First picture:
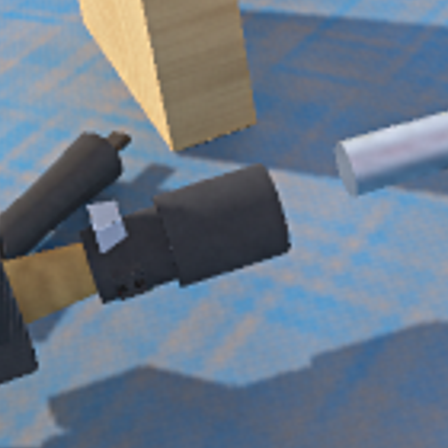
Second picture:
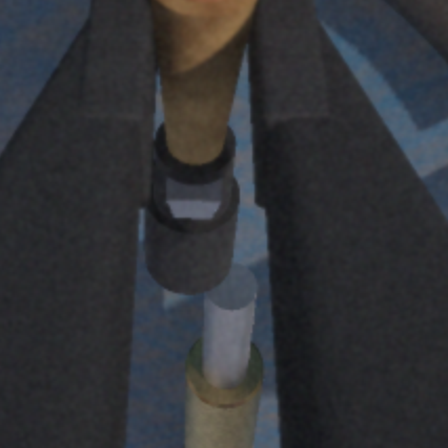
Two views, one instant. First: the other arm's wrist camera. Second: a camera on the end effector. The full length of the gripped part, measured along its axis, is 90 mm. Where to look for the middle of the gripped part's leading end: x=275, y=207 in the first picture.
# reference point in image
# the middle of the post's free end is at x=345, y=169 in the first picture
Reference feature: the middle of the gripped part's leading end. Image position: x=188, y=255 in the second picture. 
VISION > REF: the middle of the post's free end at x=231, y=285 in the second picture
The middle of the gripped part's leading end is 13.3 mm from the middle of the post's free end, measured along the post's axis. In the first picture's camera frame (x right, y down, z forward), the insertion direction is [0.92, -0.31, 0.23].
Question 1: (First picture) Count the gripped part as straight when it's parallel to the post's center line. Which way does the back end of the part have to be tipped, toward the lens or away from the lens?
Toward the lens
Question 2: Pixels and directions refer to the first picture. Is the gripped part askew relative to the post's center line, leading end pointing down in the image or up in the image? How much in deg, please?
Up, 1°
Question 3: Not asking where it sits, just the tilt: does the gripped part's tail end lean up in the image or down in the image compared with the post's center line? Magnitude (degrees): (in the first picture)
Down, 1°
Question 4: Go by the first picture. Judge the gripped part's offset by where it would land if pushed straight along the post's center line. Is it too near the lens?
Yes
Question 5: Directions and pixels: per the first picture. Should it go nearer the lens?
No
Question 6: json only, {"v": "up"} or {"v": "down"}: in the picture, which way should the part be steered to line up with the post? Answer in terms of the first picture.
{"v": "up"}
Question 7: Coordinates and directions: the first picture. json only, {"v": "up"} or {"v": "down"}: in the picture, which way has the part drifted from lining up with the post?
{"v": "down"}
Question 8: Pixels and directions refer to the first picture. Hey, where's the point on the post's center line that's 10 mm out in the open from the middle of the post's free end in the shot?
x=283, y=188
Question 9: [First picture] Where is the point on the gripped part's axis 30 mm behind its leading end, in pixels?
x=72, y=273
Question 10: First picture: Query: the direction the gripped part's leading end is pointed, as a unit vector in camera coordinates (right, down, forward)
[0.93, -0.32, 0.19]
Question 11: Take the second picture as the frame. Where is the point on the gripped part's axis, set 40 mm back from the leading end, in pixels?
x=198, y=75
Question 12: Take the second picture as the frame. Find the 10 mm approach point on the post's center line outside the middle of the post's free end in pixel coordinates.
x=233, y=254
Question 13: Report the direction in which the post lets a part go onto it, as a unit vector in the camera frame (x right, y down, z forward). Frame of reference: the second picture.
[-0.02, 0.73, 0.68]
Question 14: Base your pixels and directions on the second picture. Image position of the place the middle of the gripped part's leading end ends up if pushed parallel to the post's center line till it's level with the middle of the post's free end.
x=188, y=298
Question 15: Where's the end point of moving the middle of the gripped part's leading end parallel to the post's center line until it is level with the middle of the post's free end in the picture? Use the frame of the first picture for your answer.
x=362, y=180
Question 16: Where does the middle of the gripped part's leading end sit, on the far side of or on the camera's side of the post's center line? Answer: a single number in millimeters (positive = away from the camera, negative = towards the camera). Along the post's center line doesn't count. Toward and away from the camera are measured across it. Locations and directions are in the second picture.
-3
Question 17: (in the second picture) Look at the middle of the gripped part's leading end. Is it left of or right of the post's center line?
Left
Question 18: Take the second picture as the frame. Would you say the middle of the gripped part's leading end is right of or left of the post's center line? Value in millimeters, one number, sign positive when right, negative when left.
-7
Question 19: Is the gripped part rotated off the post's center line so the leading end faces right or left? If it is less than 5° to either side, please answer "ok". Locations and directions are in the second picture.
ok
